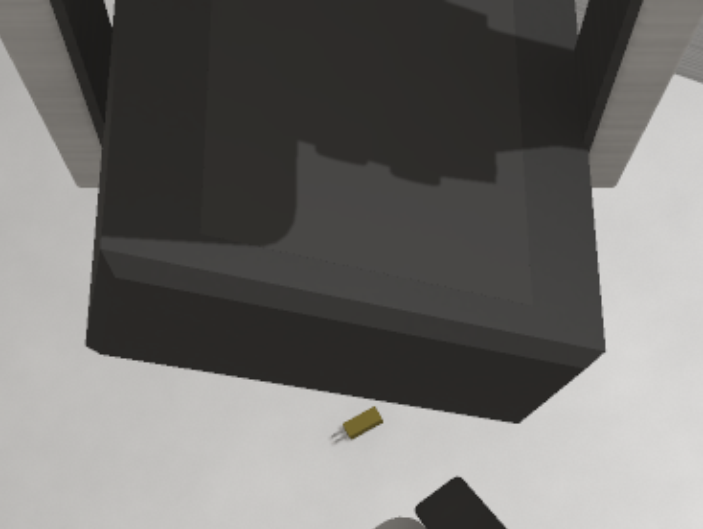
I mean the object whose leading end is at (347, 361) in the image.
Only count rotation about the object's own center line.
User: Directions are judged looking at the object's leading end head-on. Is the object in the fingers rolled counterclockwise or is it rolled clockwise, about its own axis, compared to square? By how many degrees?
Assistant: 20 degrees clockwise
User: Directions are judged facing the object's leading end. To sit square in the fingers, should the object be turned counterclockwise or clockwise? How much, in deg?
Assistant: 20 degrees counterclockwise
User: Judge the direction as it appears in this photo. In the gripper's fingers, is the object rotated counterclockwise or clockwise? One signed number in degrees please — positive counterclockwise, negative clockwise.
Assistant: -20
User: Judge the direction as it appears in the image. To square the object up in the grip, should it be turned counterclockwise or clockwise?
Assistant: Counterclockwise
